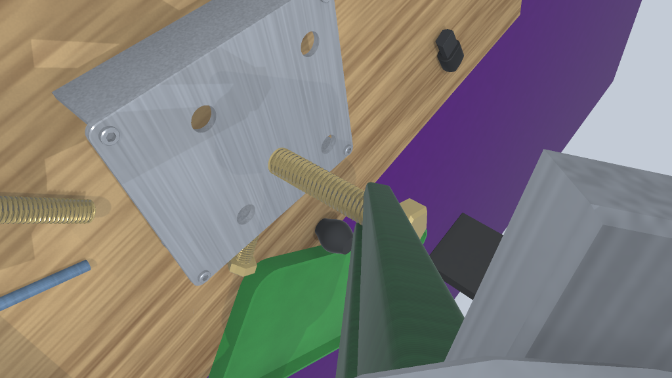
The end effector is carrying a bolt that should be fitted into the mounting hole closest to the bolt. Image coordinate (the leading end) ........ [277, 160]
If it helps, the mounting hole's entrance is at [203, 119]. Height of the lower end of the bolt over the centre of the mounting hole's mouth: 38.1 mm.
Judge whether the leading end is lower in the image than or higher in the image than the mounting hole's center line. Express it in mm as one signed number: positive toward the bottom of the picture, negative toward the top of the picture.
-1.9

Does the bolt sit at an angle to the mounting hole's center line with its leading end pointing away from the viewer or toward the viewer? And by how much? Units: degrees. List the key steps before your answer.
Leading end at [277, 160]
30 mm back along its center line: [346, 198]
If it were straight, that would be at [342, 201]
The difference has a component of 0.9 px away from the viewer
At about 1.55 px/mm, that's 0.9 / 1.55 = 0.6 mm
Its rear end leans asin(0.6 / 30) = 1° that way, so its leading end points toward the viewer
Answer: Toward, 1 degree

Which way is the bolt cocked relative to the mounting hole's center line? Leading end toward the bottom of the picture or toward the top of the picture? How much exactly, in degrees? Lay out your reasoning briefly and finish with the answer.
Leading end at [277, 160]
30 mm back along its center line: [346, 198]
If it were straight, that would be at [342, 201]
The difference has a component of 4.8 px toward the top of the picture
At about 3.23 px/mm, that's 4.8 / 3.23 = 1.5 mm
Its rear end leans asin(1.5 / 30) = 3° that way, so its leading end points toward the bottom of the picture
Answer: Down, 3 degrees

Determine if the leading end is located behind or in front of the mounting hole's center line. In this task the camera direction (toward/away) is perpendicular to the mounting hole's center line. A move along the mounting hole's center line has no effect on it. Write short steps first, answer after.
Leading end at [277, 160], mounting hole at [203, 119]
Gap along the axis ≈ 38.1 mm
Pushed straight in, it lands at [210, 117]
Its miss has a component of 4.9 px away from the viewer
Scale that way ≈ 2.04 px/mm
Offset = 4.9 / 2.04 = 2.4 mm
Answer: Behind
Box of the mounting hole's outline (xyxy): [191, 105, 216, 132]
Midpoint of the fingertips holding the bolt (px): [371, 209]
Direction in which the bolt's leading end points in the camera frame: [-0.77, -0.42, 0.48]
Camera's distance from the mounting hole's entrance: 18.5 cm
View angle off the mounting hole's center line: 42 degrees
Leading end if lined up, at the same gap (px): [270, 162]
